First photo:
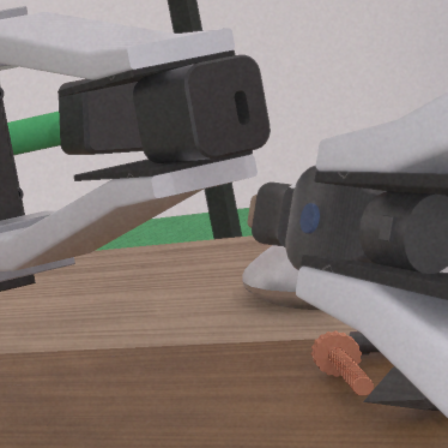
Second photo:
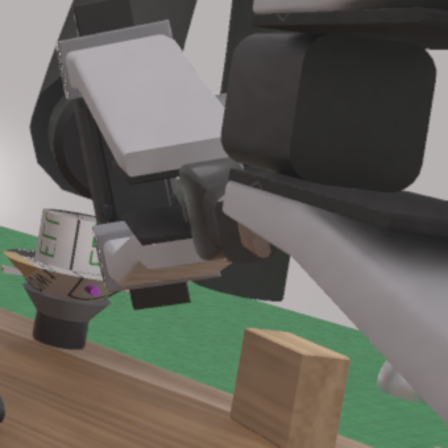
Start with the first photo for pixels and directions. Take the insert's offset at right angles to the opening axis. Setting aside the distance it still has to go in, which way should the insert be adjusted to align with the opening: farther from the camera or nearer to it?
Farther
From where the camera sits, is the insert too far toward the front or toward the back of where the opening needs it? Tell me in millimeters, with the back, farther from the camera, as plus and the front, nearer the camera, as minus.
-3 mm
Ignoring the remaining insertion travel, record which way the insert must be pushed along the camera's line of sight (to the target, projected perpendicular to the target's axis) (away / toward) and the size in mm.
Away, 3 mm
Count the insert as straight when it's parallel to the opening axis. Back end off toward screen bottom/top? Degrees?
Toward screen bottom, 2°
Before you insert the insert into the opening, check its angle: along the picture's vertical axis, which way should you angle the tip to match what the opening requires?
Down
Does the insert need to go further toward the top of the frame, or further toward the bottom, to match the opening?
Further toward the top
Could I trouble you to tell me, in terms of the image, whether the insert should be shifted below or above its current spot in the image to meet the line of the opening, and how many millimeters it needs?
Above, 20 mm
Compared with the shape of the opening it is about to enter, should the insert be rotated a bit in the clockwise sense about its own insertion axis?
No
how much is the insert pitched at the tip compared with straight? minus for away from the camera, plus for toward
-13°
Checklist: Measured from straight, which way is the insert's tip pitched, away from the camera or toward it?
The tip is pitched 13° away from the camera.
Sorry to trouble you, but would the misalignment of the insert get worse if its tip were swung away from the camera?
Yes
